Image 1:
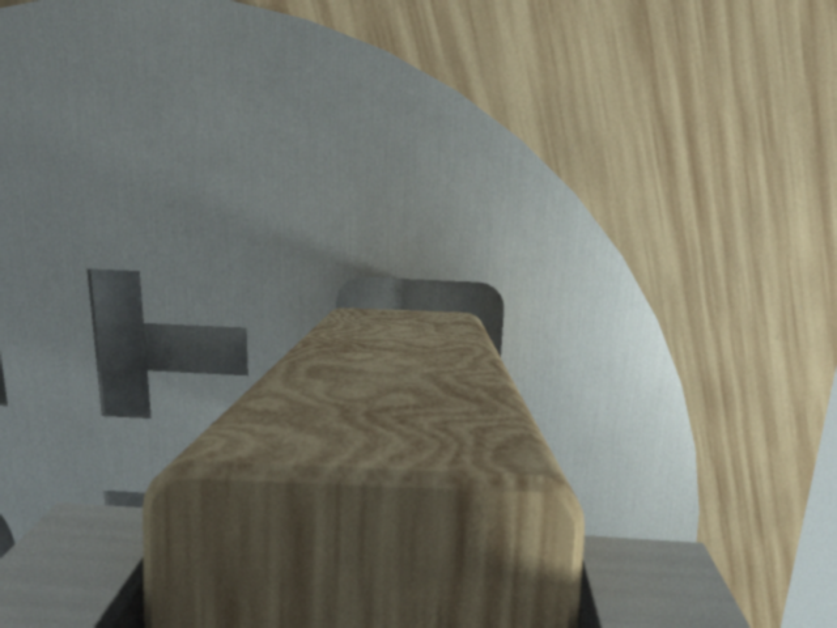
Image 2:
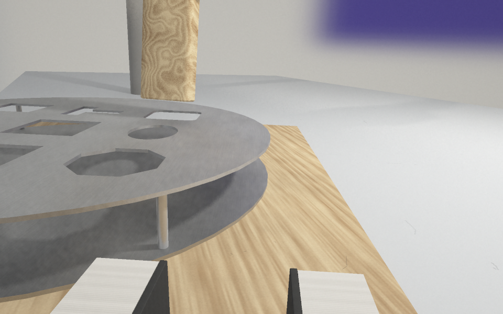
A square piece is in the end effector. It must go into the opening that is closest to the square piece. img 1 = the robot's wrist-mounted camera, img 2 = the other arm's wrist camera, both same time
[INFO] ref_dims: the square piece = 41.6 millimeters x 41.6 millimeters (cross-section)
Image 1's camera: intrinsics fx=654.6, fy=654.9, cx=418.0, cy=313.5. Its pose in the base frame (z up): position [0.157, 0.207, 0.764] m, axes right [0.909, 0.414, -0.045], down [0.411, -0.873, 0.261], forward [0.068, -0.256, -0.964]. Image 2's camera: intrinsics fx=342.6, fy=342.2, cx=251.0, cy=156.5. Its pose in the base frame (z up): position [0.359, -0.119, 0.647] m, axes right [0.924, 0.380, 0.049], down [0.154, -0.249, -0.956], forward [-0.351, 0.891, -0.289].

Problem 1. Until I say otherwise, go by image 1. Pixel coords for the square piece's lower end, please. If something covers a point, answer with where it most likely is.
(401, 387)
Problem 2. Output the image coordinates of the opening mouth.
(417, 360)
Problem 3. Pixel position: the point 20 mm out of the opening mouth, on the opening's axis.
(414, 385)
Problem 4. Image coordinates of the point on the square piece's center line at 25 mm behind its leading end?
(397, 414)
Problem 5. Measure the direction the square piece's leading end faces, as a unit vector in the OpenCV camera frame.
[0.01, -0.14, 0.99]
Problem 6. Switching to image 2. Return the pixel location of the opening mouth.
(174, 114)
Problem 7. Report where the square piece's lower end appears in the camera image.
(169, 100)
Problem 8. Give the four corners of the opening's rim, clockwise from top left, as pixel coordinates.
(141, 118), (155, 109), (202, 112), (195, 120)
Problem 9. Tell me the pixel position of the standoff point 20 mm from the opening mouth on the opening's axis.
(173, 93)
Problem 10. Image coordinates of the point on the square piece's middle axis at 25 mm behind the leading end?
(170, 72)
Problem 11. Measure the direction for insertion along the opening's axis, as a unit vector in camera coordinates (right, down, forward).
[-0.05, 0.96, 0.29]
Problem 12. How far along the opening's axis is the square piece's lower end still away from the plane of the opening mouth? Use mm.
14 mm
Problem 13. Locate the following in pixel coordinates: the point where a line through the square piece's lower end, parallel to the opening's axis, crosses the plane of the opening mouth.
(169, 115)
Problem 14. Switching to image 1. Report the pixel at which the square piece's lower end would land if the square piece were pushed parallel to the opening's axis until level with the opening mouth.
(405, 369)
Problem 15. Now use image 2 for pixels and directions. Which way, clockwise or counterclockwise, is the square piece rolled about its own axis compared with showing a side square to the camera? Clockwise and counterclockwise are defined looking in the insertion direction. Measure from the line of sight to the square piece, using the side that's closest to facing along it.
Clockwise
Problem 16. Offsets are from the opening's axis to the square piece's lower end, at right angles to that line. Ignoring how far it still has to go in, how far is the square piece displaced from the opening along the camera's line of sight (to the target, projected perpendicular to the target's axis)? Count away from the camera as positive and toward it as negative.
-2 mm
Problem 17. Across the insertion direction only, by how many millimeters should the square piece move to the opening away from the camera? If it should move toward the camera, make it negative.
+2 mm
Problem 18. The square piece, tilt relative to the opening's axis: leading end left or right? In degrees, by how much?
3° left
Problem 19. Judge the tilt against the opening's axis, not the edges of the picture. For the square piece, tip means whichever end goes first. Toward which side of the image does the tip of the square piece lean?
Left
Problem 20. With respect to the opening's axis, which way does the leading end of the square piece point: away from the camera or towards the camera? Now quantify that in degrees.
7° towards
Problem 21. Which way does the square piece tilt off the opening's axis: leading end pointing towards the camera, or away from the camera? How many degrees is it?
7° towards
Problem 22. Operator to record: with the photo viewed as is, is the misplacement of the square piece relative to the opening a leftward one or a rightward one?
Leftward
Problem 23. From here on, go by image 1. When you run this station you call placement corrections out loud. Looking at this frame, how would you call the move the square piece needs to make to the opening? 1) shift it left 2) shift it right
2
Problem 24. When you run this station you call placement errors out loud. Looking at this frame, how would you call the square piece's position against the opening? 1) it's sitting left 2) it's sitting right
1
